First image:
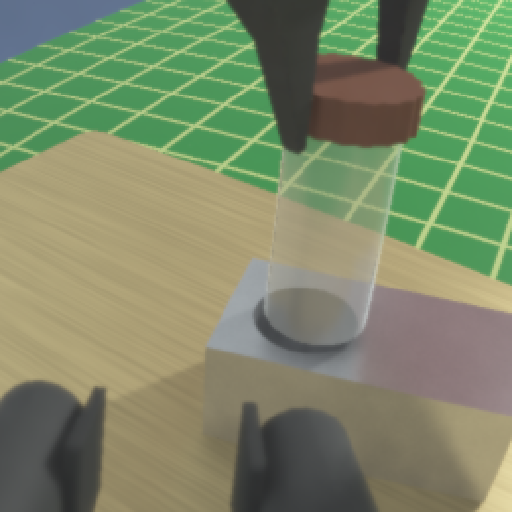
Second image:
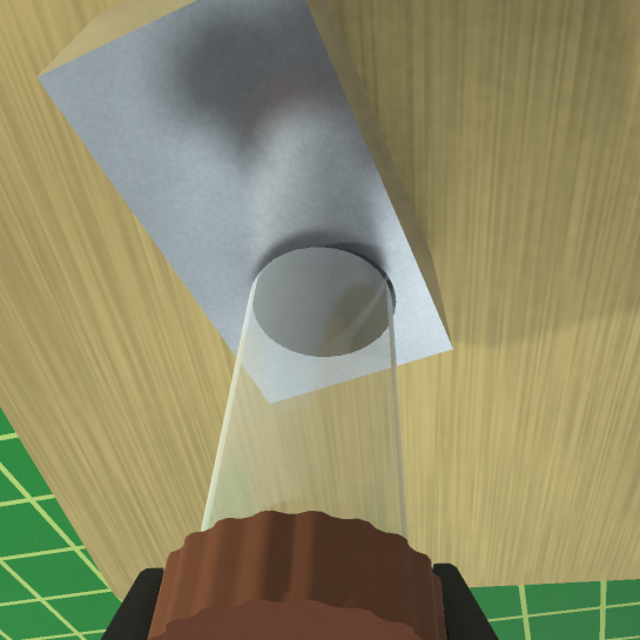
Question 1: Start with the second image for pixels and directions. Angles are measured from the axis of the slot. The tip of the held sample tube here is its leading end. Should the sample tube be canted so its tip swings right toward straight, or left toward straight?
Left
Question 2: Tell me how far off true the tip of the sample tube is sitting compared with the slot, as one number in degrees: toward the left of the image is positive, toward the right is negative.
-2°
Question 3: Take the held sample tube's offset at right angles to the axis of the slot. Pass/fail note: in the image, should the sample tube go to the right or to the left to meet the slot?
To the right
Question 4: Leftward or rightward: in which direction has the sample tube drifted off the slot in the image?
Leftward
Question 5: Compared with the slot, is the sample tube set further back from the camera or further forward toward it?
Further forward
